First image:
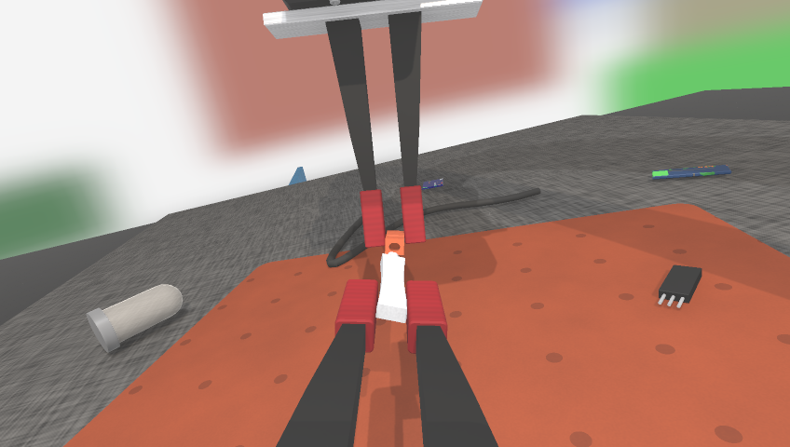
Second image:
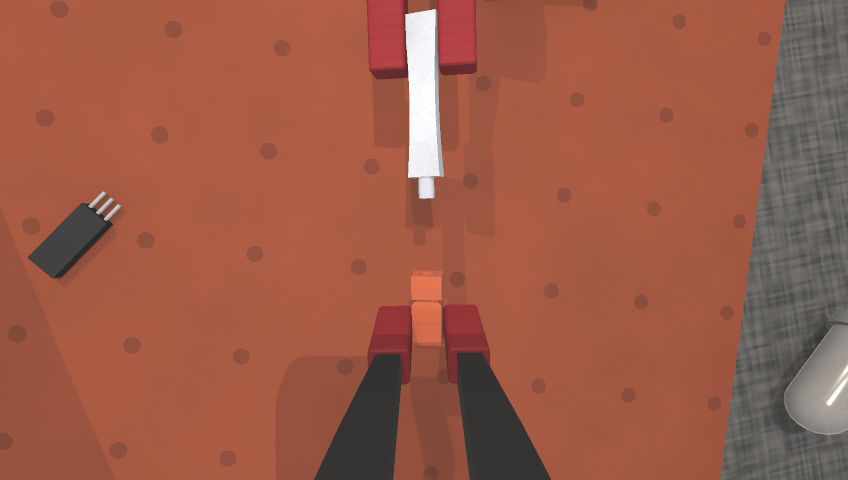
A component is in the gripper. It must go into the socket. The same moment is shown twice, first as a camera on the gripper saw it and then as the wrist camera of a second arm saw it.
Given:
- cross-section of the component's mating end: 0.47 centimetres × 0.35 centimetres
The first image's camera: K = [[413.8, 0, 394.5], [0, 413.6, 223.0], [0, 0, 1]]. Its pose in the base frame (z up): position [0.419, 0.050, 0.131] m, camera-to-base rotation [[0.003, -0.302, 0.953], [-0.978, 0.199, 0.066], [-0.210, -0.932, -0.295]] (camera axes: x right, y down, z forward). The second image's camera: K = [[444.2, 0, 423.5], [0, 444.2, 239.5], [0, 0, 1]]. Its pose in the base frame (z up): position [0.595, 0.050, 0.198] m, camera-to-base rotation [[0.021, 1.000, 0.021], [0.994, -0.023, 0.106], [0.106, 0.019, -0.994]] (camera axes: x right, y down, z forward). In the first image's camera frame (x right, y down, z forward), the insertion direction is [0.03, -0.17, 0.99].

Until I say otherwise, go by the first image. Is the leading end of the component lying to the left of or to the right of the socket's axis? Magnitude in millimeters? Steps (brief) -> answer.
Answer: Tip at [392, 255], socket at [394, 247]
Gap along the axis ≈ 23.5 mm
Pushed straight in, it lands at [394, 244]
Its miss has a component of 0.1 px to the left
Scale that way ≈ 2.05 px/mm
Offset = 0.1 / 2.05 = 0.0 mm
Final answer: 0.0 mm
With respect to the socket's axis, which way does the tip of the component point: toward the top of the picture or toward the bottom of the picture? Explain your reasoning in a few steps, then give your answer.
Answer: Tip at [392, 255]
50 mm back along its center line: [391, 308]
If it were straight, that would be at [387, 294]
The difference has a component of 14.0 px toward the bottom of the picture
At about 3.03 px/mm, that's 14.0 / 3.03 = 4.6 mm
Its rear end leans asin(4.6 / 50) = 5° that way, so its tip points toward the top of the picture
Final answer: Up
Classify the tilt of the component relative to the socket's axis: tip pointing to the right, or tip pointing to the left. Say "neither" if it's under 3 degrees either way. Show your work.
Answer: Tip at [392, 255]
50 mm back along its center line: [391, 308]
If it were straight, that would be at [387, 294]
The difference has a component of 4.0 px to the right
At about 3.18 px/mm, that's 4.0 / 3.18 = 1.3 mm
Its rear end leans asin(1.3 / 50) = 1° that way, so its tip points to the left
Final answer: neither
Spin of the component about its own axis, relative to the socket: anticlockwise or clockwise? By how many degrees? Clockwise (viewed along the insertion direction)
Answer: 11 degrees clockwise
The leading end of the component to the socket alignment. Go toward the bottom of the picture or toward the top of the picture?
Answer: Down
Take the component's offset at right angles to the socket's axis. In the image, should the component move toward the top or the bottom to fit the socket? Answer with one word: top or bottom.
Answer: bottom
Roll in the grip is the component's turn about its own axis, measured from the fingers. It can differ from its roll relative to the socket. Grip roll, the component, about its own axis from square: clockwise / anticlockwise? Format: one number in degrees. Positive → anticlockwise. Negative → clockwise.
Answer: -11
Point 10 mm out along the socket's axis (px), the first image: [393, 251]
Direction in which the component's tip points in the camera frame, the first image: [0.00, -0.26, 0.97]
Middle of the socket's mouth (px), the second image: [427, 273]
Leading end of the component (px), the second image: [426, 198]
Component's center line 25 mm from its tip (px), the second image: [424, 113]
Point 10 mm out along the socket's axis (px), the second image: [427, 241]
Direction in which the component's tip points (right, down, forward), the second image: [0.03, 1.00, 0.07]
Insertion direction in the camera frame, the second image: [0.01, 0.99, 0.16]
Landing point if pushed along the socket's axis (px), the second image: [427, 274]
